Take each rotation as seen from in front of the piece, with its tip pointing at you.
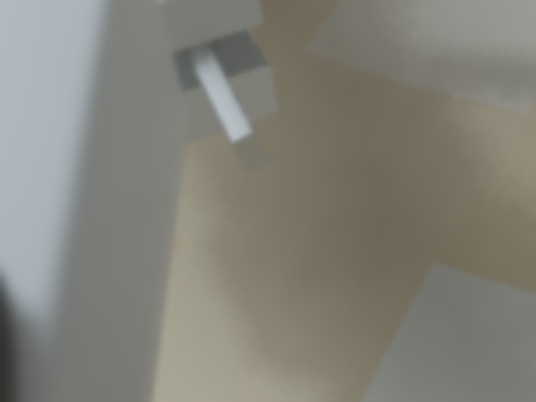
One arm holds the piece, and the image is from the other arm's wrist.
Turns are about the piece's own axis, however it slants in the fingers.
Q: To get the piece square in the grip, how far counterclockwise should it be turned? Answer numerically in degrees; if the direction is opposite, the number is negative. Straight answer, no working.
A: -12
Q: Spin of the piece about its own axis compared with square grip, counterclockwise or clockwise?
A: counterclockwise
